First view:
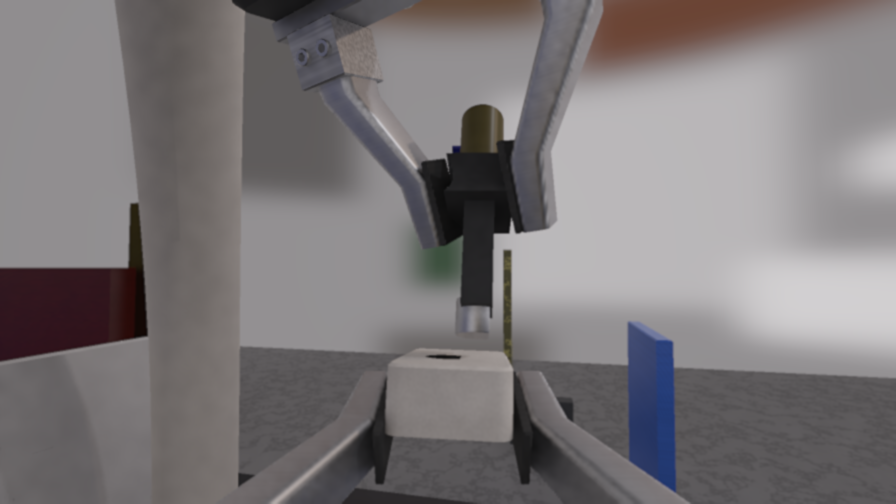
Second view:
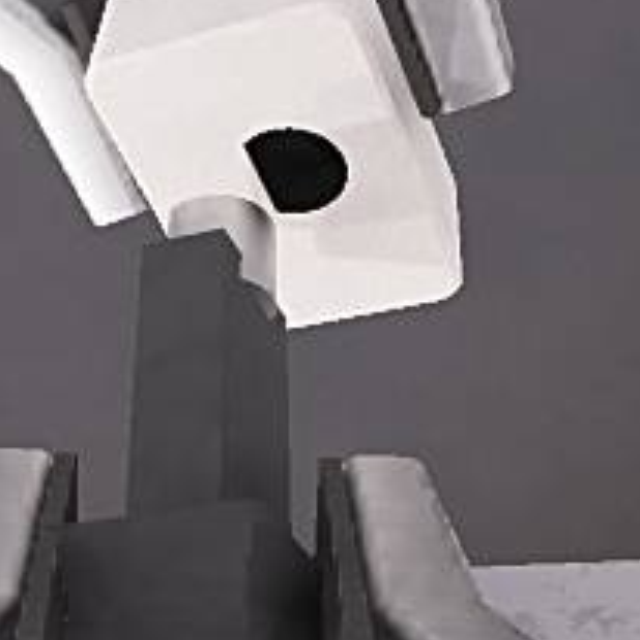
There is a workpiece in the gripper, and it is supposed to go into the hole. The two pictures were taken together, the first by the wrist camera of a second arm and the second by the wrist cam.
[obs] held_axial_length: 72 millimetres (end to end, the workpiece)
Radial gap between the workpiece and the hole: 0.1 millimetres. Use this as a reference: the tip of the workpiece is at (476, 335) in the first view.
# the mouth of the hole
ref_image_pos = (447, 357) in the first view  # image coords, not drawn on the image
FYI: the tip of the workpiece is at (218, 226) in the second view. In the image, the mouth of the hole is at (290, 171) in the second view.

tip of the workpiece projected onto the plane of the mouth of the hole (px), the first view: (476, 358)
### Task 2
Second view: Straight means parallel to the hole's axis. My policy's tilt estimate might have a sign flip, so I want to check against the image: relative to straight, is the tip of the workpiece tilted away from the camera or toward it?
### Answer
The tip is tilted toward the camera.
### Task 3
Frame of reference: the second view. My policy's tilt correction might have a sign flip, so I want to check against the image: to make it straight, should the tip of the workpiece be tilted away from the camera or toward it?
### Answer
The tip should be tilted away from the camera.
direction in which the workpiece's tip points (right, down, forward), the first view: [-0.05, 0.93, -0.35]
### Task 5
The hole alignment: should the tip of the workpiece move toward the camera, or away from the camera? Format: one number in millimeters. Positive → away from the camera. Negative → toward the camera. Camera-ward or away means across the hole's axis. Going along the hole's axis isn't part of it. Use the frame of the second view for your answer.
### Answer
-4
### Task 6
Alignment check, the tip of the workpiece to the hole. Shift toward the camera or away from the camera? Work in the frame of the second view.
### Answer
toward
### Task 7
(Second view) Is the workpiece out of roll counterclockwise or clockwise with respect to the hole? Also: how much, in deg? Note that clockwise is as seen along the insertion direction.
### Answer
clockwise, 0.7°
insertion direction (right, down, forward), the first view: [-0.03, 0.99, -0.14]
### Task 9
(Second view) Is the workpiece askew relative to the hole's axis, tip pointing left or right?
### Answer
left
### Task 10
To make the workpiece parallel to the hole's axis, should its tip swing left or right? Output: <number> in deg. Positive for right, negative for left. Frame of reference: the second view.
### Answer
5.4
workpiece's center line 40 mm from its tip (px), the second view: (211, 607)
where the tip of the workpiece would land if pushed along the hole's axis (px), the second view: (223, 188)
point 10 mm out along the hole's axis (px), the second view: (284, 236)
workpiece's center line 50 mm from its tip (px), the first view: (481, 178)
